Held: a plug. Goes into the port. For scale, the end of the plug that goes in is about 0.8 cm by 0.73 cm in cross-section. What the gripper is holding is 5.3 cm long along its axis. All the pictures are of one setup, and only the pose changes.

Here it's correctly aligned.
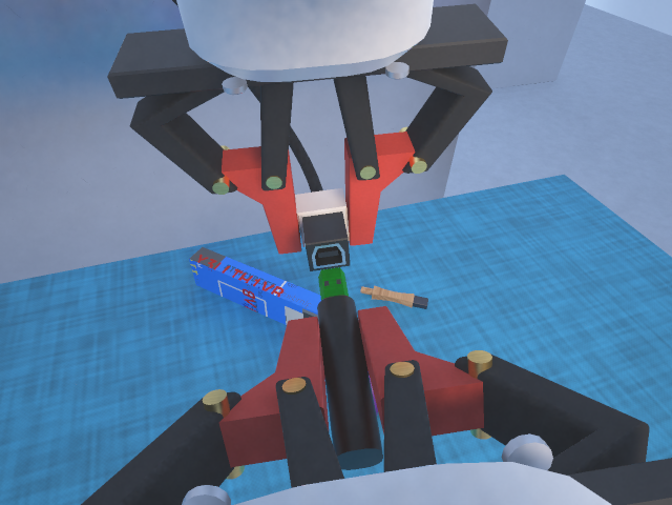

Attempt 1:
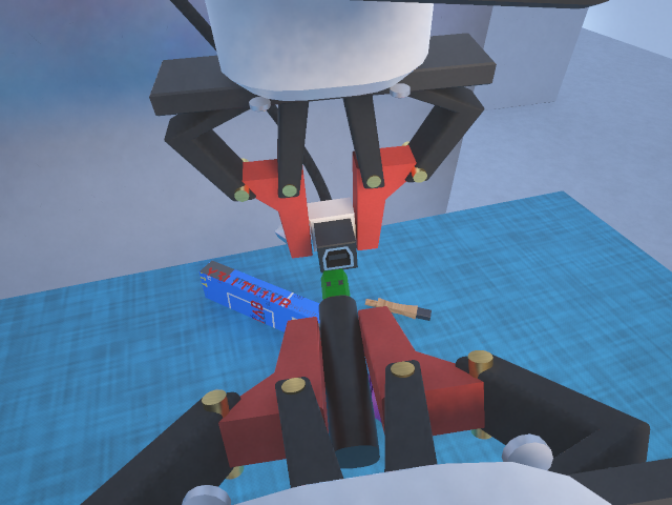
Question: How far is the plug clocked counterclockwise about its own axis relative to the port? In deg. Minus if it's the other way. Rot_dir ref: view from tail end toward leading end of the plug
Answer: 0
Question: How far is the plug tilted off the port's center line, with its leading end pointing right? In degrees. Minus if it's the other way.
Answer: 1
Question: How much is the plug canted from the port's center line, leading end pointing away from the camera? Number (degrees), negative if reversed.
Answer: 0
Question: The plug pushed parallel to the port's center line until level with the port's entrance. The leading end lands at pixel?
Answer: (328, 241)
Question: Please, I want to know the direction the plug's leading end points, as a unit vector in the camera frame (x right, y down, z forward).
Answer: [-0.09, -0.67, 0.73]

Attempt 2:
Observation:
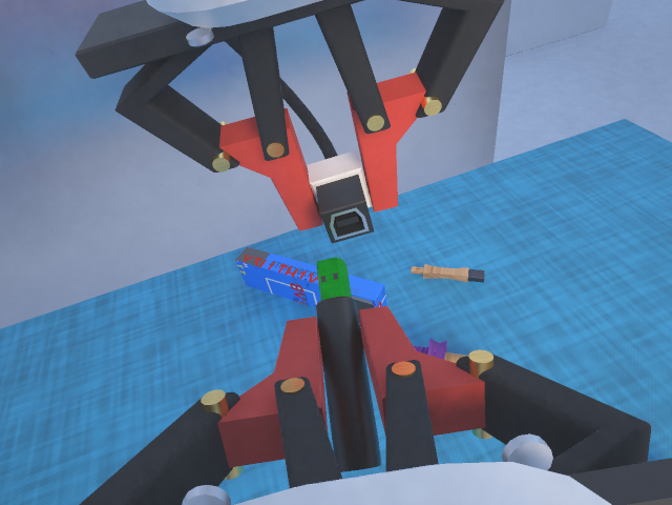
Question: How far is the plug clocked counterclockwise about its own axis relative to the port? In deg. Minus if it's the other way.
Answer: 2
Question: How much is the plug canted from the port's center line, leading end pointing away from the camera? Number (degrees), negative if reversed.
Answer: -22
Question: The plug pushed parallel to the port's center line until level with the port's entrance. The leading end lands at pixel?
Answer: (327, 244)
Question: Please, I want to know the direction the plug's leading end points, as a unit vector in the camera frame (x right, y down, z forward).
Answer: [-0.14, -0.91, 0.39]

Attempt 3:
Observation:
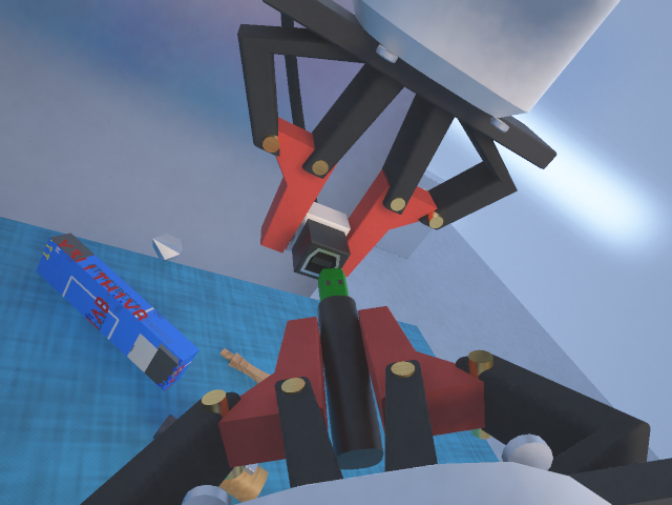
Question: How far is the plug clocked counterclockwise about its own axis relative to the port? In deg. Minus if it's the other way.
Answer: 25
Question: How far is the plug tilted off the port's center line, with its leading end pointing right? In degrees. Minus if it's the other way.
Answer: 2
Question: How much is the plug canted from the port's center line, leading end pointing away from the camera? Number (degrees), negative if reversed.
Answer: -10
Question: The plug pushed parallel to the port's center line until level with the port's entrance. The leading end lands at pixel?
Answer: (330, 268)
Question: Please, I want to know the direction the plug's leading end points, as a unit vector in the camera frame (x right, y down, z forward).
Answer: [-0.12, -0.70, 0.70]

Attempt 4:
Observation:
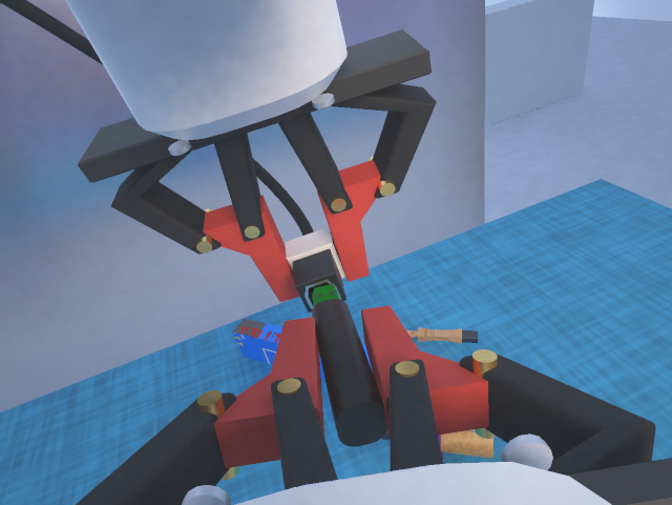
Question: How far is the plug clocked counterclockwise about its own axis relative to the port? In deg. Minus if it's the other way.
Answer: -12
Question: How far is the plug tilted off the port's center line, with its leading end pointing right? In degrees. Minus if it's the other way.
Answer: -3
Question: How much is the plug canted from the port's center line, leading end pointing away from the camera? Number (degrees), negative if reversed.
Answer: 12
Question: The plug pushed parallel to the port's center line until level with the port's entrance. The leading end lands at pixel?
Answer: (323, 290)
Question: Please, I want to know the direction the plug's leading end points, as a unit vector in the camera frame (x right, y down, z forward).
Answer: [-0.16, -0.39, 0.91]

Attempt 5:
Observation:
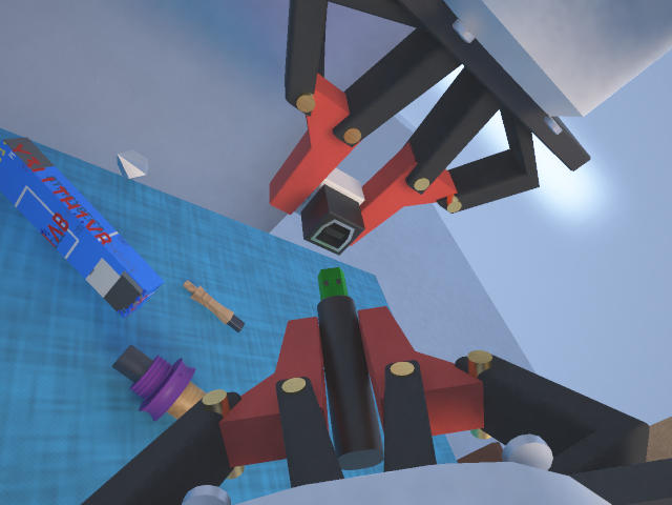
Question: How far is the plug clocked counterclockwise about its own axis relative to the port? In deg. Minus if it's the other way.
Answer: 41
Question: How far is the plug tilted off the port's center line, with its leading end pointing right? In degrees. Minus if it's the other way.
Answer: 0
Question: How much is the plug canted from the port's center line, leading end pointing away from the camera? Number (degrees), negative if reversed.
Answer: -1
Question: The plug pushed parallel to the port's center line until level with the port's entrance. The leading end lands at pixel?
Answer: (328, 262)
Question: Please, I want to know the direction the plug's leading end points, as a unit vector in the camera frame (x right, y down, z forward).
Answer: [-0.13, -0.71, 0.69]

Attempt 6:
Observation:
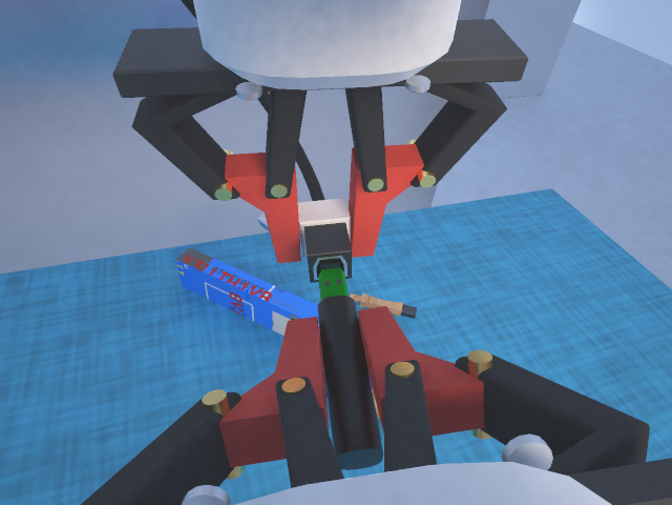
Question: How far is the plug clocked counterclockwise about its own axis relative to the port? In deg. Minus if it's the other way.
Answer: 0
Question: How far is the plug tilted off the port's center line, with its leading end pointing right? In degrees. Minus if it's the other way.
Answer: 0
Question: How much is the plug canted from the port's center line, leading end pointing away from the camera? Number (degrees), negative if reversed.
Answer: 0
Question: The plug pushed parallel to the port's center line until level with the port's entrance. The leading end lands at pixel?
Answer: (330, 267)
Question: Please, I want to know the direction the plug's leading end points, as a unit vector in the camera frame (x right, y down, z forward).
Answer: [-0.12, -0.70, 0.70]

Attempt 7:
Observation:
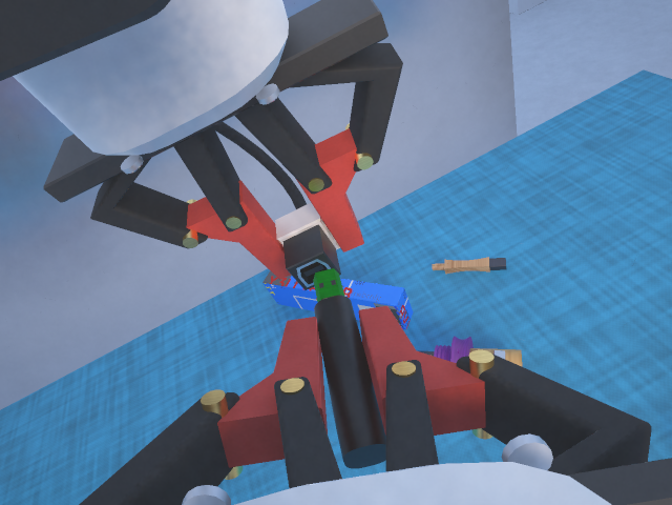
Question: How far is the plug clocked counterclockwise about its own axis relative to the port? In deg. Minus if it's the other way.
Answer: -17
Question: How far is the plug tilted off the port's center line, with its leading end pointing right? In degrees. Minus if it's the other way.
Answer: -2
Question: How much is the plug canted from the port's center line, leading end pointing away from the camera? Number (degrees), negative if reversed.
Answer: 1
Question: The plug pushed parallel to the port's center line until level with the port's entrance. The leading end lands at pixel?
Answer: (324, 264)
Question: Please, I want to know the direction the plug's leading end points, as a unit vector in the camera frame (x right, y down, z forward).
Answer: [-0.18, -0.67, 0.72]
